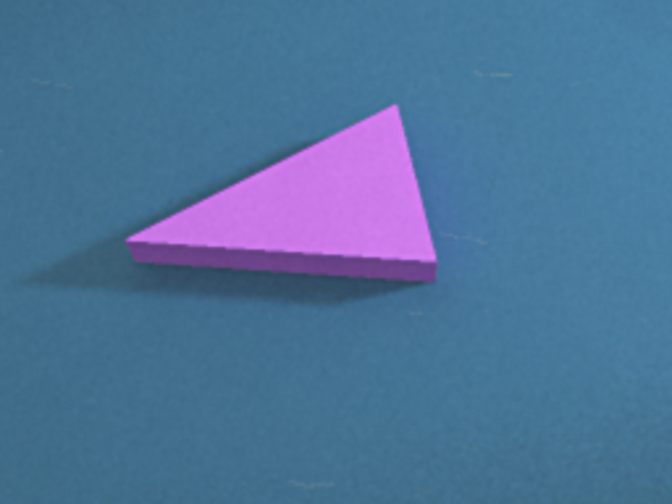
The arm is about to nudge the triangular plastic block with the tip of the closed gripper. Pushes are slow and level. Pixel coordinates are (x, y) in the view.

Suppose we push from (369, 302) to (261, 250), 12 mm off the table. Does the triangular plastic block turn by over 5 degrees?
Yes.
